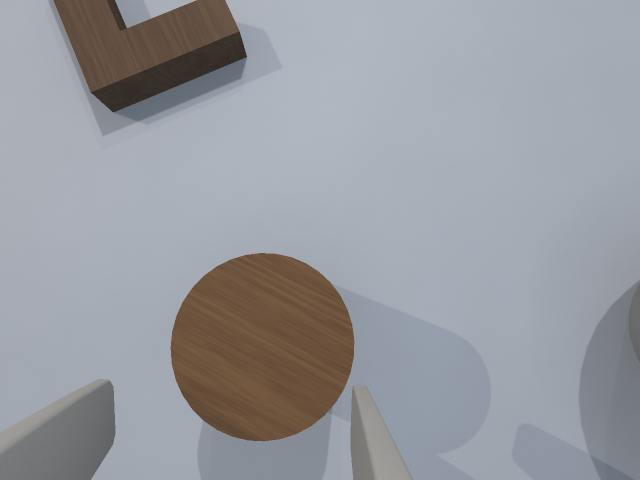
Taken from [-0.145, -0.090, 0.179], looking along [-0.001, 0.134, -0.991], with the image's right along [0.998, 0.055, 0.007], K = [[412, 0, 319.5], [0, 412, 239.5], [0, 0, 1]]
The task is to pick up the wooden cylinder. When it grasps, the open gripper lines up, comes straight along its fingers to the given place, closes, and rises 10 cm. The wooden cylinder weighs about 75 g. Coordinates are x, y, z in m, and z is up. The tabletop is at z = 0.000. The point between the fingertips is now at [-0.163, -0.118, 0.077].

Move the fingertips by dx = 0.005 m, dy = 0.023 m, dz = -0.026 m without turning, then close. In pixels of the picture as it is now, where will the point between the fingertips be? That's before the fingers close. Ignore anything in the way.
[271, 312]

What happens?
It's held firmly, and lifts cleanly.

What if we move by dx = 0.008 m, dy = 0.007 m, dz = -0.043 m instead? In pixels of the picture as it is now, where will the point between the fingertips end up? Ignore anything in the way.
[283, 357]
